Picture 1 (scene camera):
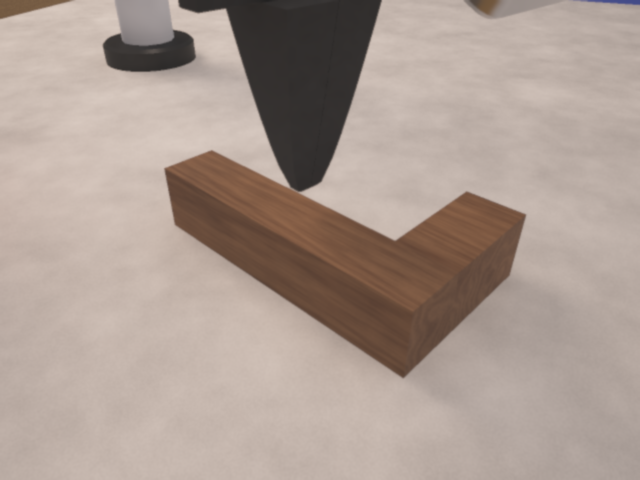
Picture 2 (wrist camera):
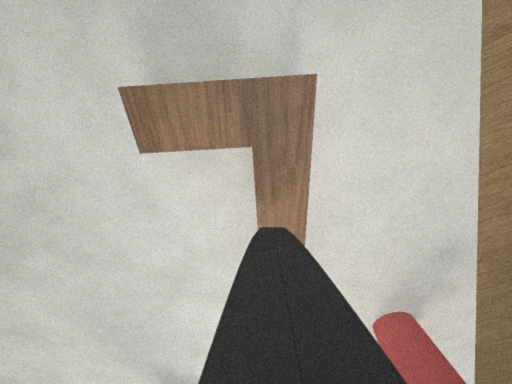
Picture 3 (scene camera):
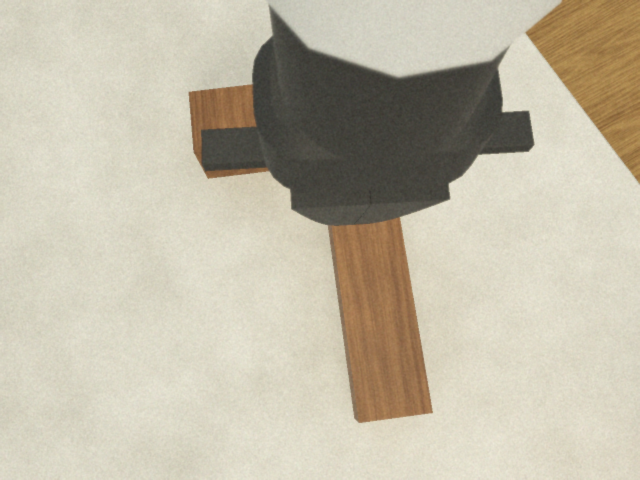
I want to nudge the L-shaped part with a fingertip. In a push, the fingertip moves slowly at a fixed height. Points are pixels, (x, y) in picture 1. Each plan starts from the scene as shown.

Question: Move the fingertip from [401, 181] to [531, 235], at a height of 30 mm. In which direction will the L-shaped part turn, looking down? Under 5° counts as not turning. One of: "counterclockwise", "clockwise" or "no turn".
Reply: clockwise

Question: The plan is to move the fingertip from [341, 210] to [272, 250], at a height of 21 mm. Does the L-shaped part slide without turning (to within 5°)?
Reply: No

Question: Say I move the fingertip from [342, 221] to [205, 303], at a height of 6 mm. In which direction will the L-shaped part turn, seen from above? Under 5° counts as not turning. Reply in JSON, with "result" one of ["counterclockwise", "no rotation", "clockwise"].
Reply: {"result": "counterclockwise"}

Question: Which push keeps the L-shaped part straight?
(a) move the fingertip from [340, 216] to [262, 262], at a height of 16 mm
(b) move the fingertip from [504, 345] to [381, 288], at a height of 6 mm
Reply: (b)

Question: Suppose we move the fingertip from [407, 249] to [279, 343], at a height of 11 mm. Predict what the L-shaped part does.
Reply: It slides, and turns clockwise by about 40° (seen from above).

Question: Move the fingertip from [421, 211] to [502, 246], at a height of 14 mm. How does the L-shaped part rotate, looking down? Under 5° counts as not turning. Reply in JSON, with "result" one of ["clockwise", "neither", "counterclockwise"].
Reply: {"result": "clockwise"}

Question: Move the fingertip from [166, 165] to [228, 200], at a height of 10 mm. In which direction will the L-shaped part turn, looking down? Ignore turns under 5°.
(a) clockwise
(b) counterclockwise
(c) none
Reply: c

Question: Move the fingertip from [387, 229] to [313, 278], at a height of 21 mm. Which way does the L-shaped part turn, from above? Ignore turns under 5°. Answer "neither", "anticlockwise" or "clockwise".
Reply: clockwise

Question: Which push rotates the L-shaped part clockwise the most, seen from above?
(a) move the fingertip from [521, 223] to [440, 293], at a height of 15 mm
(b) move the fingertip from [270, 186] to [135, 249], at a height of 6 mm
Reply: (a)

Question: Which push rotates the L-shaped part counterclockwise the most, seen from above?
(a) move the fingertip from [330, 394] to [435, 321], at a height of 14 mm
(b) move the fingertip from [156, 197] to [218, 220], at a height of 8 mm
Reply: (a)
